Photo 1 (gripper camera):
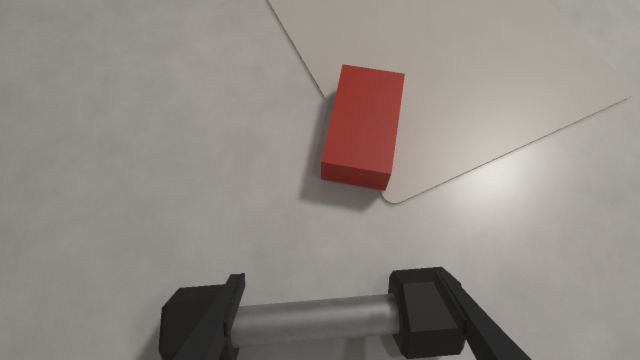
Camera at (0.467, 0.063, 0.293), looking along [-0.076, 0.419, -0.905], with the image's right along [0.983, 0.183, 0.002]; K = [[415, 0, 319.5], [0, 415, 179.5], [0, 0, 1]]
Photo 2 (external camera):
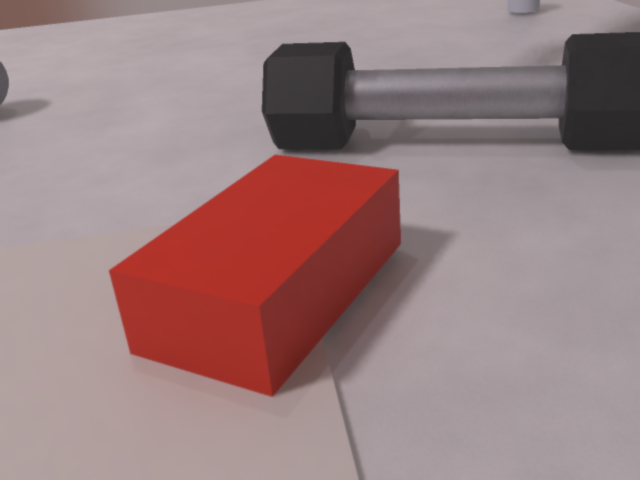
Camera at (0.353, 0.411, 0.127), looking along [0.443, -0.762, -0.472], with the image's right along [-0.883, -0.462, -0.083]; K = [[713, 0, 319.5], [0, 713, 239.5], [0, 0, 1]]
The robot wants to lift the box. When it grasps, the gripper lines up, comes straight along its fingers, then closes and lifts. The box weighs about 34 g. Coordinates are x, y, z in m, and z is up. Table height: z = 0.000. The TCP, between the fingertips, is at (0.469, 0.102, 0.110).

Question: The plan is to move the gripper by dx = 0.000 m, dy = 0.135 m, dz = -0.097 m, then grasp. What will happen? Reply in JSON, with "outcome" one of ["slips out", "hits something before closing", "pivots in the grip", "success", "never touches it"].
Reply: {"outcome": "success"}
